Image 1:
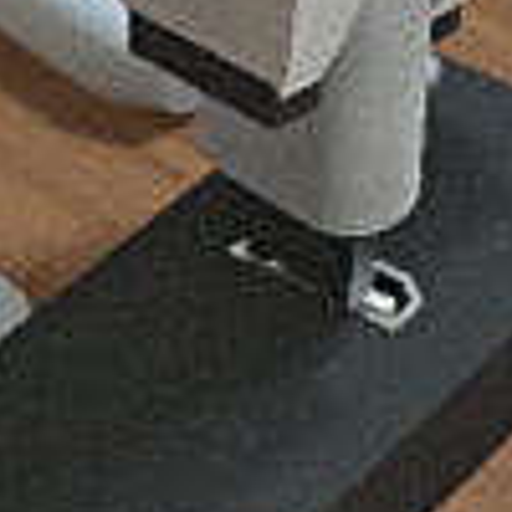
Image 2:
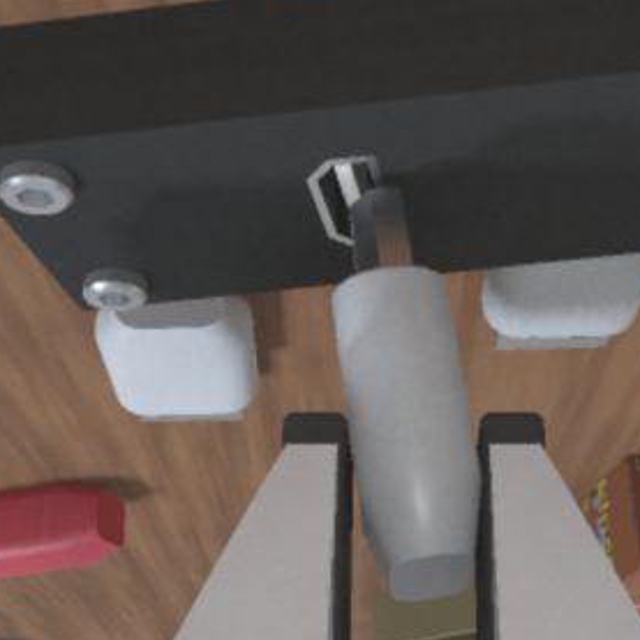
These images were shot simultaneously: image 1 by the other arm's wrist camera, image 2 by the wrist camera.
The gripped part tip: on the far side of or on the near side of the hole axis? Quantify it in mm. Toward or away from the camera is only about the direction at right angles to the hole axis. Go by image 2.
2 mm to the far side
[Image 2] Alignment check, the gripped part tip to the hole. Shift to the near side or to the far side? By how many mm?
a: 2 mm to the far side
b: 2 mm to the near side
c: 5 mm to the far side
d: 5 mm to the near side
b
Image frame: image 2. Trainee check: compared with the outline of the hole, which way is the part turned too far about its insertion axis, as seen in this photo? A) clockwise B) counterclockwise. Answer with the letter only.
A
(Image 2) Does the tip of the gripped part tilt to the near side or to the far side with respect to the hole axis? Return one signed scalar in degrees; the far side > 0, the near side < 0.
2
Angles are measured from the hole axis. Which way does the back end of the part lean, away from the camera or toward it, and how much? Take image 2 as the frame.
Toward the camera, 2 degrees.
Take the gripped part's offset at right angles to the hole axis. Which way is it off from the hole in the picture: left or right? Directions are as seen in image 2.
Right
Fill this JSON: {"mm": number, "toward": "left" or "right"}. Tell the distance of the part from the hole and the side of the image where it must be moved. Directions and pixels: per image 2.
{"mm": 2, "toward": "left"}
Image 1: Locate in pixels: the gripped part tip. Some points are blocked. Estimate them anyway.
(303,255)
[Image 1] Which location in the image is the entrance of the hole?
(333,270)
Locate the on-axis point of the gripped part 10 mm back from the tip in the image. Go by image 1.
(306,159)
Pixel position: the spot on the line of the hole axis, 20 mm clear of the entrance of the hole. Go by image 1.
(352,57)
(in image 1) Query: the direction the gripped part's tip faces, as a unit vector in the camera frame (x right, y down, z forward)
[0.02, 0.62, 0.78]
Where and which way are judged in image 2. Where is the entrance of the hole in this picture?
(353,205)
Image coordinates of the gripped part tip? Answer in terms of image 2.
(375,229)
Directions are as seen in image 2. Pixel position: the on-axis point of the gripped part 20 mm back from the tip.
(407,428)
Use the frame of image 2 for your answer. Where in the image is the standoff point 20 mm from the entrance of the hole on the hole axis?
(360,409)
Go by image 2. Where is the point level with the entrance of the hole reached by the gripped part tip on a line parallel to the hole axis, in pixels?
(375,213)
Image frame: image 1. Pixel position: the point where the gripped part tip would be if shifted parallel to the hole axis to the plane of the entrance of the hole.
(301,272)
